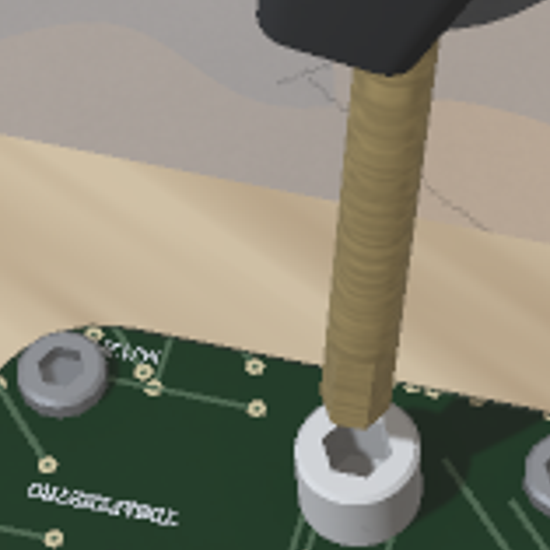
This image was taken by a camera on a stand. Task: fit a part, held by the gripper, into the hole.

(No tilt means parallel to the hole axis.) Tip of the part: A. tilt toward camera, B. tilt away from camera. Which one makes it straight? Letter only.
A
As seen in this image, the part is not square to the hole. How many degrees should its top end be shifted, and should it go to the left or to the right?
5 degrees, to the left
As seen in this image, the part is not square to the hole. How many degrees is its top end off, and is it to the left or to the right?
5 degrees, to the right
